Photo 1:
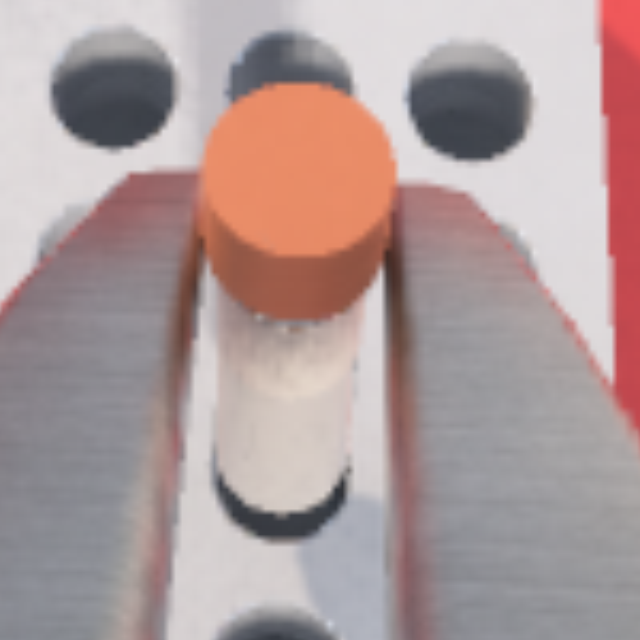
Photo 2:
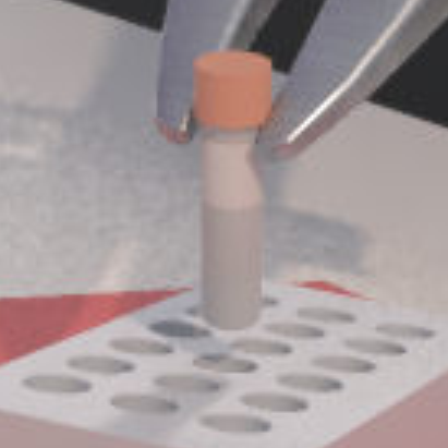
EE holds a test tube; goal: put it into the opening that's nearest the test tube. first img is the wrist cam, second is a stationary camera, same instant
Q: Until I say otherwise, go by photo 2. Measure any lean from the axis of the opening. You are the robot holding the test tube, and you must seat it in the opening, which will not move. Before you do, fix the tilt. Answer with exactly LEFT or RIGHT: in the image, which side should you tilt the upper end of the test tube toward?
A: RIGHT
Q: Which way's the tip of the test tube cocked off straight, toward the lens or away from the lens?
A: Away
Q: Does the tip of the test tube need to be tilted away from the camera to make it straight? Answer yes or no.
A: no
